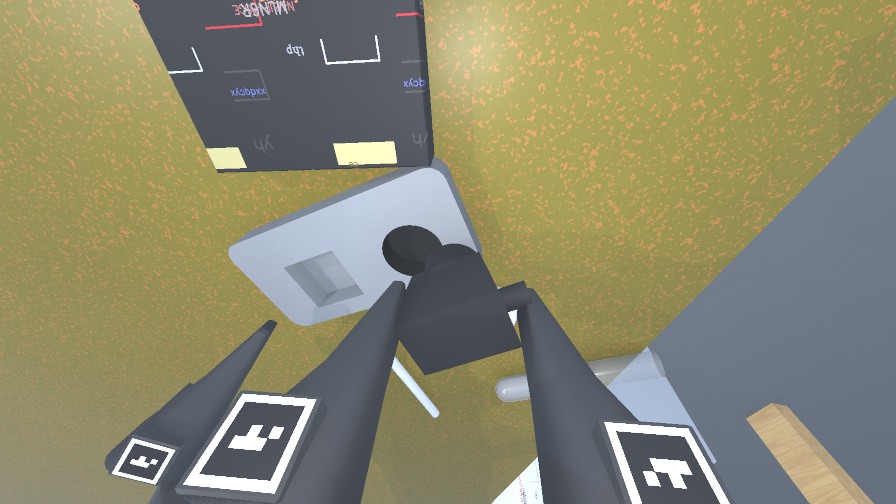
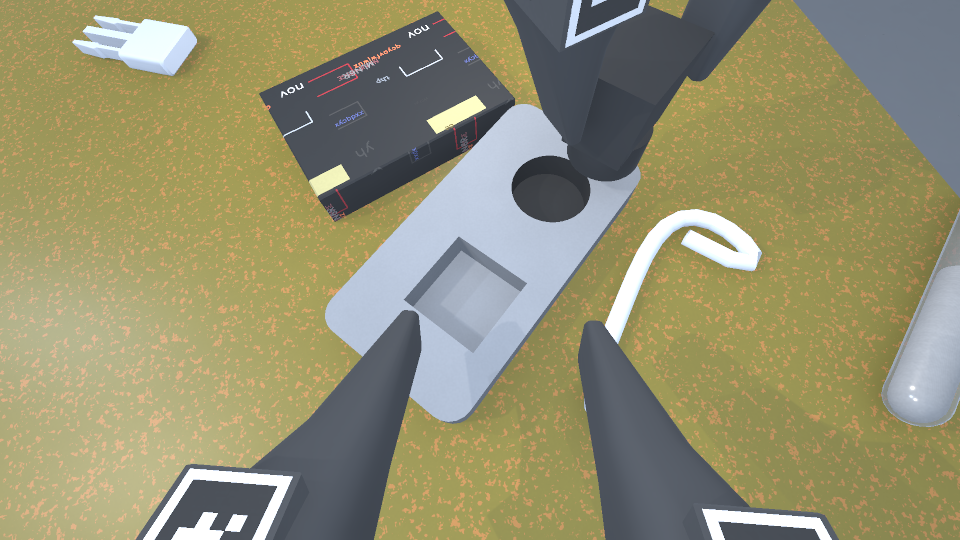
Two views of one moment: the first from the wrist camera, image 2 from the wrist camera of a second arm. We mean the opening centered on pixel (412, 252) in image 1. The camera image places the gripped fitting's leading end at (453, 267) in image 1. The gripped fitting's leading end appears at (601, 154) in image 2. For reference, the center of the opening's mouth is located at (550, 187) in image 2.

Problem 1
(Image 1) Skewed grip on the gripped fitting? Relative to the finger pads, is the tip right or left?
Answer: Left

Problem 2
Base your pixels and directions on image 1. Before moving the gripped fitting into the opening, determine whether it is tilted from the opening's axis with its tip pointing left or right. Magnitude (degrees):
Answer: 3.9 degrees left

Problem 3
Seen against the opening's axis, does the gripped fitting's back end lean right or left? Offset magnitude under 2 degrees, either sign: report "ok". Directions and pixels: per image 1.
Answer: Right

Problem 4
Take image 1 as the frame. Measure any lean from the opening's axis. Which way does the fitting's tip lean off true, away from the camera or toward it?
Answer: Away

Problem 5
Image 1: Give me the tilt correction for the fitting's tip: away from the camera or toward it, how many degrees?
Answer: Toward the camera, 4.0°
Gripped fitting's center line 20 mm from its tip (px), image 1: (455, 296)
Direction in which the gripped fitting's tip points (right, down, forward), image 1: [-0.02, -0.51, 0.86]
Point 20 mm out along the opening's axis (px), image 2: (558, 152)
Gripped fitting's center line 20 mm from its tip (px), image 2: (619, 108)
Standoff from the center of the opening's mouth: 7.9 mm
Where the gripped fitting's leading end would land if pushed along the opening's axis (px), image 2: (596, 168)
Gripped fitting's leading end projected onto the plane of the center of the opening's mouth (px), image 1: (454, 256)
